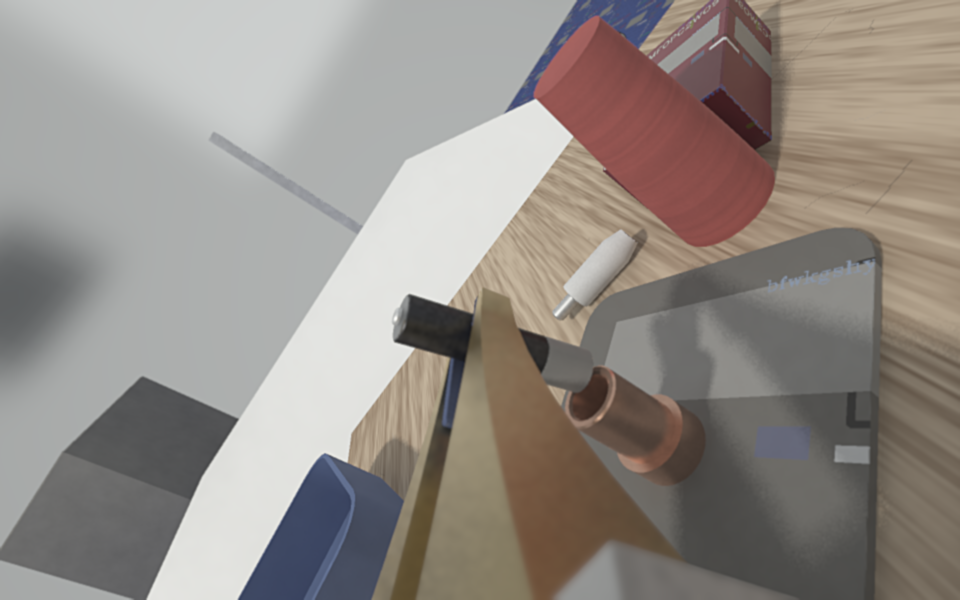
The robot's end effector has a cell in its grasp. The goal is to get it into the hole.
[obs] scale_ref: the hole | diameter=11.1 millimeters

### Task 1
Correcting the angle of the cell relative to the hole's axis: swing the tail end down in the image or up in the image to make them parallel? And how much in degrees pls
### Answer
up, 14°
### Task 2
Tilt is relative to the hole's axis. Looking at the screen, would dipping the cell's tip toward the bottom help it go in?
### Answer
Yes
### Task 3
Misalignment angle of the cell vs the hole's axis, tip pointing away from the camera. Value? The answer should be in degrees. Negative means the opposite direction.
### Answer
-1
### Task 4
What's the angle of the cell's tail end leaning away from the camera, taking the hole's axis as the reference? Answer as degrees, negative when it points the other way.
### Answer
1
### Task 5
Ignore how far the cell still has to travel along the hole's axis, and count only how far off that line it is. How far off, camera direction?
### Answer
5.5 mm too far from the camera.
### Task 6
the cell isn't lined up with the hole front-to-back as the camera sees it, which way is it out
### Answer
back, away from the camera
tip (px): (580, 370)
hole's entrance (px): (588, 395)
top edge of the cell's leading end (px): (588, 350)
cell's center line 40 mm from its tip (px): (418, 322)
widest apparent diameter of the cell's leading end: 43 px
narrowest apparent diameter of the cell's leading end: 23 px
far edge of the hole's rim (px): (575, 387)
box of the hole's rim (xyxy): [570, 373, 606, 418]
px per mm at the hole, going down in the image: 4.5
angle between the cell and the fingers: 81°
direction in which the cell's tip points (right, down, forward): [0.90, 0.29, 0.32]
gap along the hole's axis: 1.3 mm
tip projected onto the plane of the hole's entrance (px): (584, 373)
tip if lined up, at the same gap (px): (583, 393)
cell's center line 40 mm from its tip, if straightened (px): (439, 281)
